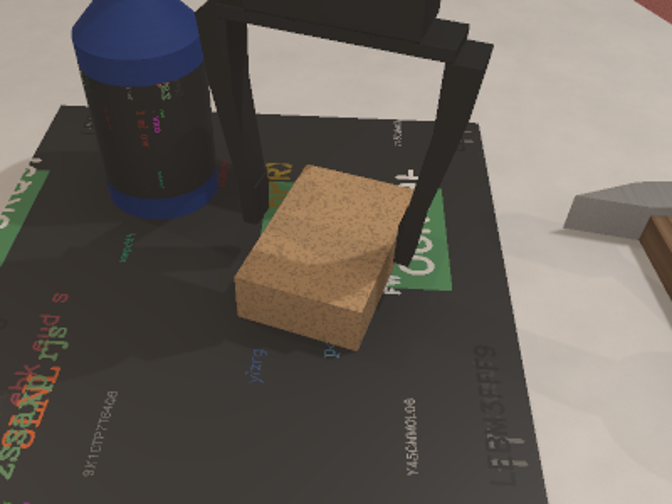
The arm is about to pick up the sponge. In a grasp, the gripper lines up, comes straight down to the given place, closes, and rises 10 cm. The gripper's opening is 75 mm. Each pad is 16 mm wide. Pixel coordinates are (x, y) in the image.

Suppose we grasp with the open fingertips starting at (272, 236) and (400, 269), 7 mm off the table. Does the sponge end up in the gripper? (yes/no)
yes
